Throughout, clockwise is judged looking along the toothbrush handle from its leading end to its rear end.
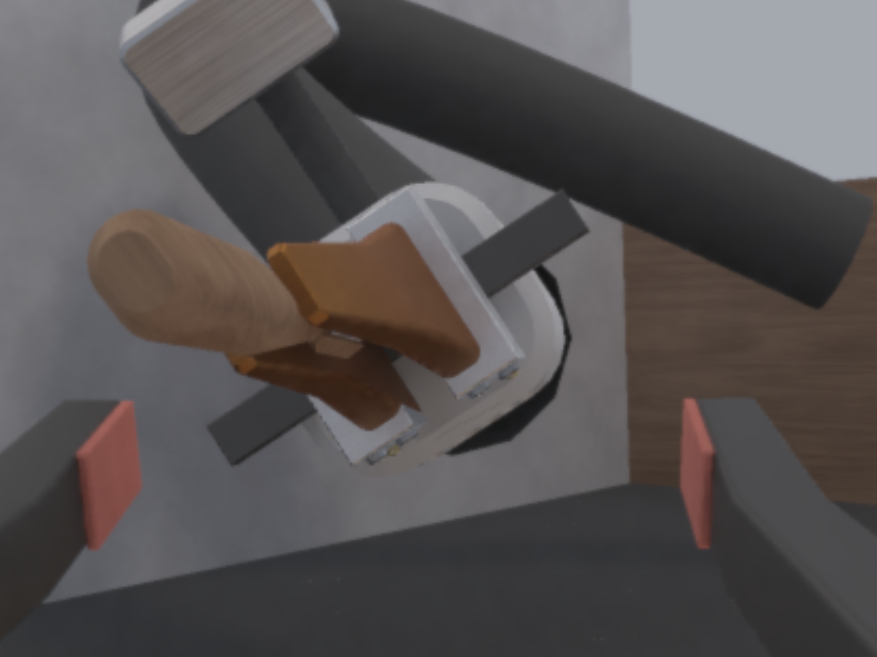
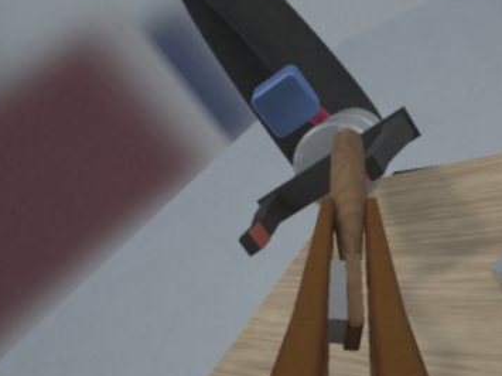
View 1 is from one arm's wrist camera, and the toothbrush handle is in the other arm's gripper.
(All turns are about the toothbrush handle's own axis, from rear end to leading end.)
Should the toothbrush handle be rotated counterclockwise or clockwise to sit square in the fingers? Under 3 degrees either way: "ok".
Clockwise
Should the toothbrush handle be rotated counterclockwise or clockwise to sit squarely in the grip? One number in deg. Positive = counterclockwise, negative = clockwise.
-6
